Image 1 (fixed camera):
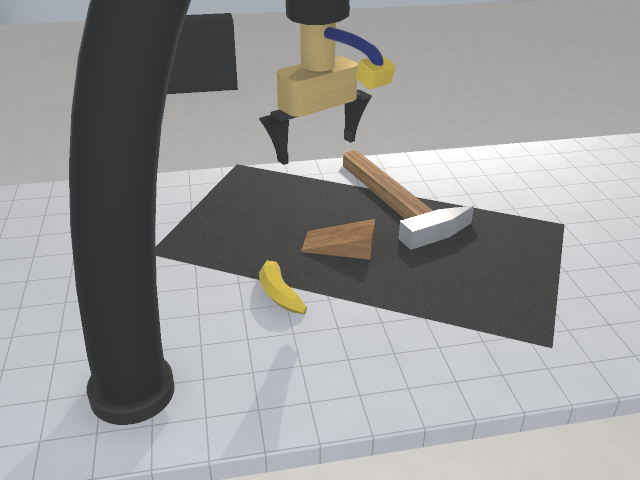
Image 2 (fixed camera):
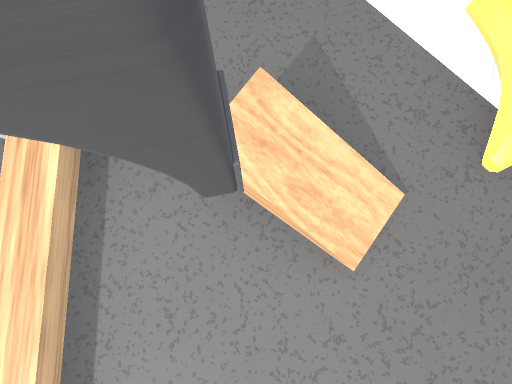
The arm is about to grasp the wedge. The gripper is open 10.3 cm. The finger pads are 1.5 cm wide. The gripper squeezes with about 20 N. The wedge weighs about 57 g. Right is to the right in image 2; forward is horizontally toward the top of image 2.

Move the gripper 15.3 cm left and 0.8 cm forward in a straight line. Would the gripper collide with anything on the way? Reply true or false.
false
